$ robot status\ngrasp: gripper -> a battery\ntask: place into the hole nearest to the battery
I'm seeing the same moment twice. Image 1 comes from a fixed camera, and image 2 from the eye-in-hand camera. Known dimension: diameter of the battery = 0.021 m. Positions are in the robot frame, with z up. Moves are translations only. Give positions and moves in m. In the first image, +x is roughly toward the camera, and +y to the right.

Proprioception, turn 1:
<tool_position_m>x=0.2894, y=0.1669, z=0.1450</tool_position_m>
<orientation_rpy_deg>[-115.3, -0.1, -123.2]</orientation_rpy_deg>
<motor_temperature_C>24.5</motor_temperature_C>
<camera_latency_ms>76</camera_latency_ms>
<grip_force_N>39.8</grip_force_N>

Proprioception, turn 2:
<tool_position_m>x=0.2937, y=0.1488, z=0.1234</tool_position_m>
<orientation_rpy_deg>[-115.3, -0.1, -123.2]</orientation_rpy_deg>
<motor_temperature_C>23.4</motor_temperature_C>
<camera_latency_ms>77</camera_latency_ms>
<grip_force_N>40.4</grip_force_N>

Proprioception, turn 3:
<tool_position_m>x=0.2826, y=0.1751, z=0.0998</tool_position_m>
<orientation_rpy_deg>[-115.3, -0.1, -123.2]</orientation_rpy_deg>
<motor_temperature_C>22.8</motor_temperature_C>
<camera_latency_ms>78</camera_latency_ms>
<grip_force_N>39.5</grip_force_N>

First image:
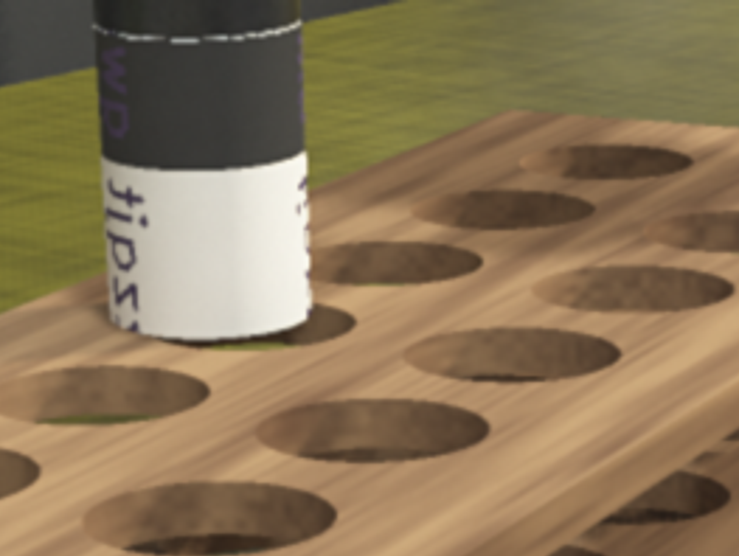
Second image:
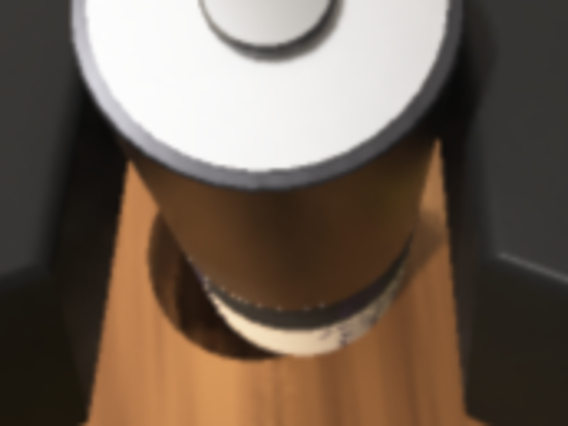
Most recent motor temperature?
22.8 C
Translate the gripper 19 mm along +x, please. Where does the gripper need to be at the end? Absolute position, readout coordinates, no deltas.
x=0.3016, y=0.1751, z=0.0998
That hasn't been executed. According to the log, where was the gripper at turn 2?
x=0.2937, y=0.1488, z=0.1234
